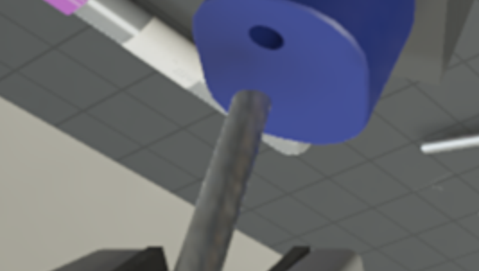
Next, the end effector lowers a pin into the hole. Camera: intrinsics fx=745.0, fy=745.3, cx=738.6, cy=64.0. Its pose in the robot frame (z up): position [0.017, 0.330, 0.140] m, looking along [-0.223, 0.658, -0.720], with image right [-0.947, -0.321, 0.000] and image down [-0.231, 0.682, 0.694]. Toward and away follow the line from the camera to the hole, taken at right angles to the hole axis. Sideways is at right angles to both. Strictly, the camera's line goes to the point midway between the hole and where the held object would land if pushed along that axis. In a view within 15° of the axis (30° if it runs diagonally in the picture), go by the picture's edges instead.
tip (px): x=252, y=101
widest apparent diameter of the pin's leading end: 39 px
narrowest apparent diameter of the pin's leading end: 22 px
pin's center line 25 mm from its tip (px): x=203, y=254
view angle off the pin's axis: 48 degrees
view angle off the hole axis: 51 degrees
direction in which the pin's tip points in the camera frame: [-0.22, -0.69, 0.69]
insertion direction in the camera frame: [0.00, -0.69, 0.72]
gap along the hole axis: 10.9 mm
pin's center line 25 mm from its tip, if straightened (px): x=152, y=256
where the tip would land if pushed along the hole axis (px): x=286, y=48
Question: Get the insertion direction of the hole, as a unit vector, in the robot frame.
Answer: [0.00, 0.00, -1.00]
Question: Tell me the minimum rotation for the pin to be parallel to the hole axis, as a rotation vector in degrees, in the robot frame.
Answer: [-3, 12, 0]
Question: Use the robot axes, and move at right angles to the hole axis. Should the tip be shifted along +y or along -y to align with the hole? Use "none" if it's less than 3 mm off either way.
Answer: none
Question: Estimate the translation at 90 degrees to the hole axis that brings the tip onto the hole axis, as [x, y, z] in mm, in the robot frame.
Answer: [2.7, -1.4, 0.0]
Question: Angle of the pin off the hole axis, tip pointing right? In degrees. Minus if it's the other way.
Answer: -10
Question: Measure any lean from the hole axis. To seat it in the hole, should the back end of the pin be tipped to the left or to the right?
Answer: left
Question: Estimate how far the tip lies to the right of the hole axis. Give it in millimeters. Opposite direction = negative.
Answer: +3.0
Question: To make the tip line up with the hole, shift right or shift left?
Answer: left
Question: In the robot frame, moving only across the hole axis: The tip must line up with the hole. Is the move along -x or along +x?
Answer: +x
